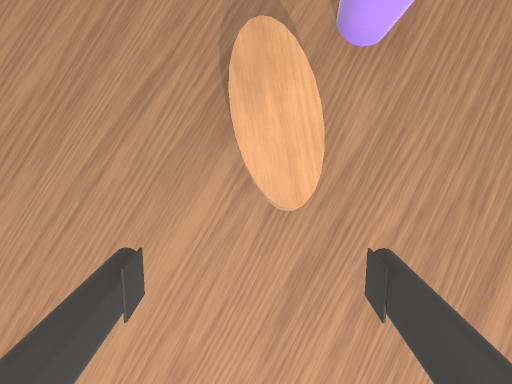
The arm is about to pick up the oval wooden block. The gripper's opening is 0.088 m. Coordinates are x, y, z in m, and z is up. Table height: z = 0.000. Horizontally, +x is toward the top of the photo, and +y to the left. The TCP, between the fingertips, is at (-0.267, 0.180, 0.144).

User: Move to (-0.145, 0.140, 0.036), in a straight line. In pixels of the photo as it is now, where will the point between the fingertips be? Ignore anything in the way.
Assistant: (308, 95)

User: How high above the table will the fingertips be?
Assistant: 0.036 m

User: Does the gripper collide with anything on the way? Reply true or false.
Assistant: false

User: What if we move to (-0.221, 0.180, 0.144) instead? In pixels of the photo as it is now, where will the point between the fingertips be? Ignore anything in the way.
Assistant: (254, 157)
